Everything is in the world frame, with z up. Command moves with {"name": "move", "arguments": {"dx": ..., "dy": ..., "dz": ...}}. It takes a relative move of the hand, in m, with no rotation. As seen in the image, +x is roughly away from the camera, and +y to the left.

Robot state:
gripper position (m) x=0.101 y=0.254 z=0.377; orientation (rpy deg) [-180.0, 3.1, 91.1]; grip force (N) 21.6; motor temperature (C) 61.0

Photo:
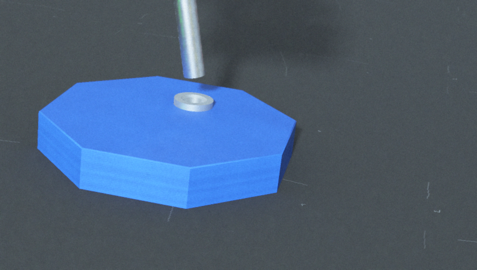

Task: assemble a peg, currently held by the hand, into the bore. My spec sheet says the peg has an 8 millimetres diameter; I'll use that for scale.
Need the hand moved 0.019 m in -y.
{"name": "move", "arguments": {"dx": 0.000, "dy": -0.019, "dz": 0.000}}
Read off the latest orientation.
[-180.0, 3.1, 91.1]
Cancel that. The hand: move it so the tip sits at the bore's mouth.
{"name": "move", "arguments": {"dx": 0.011, "dy": 0.001, "dz": -0.013}}
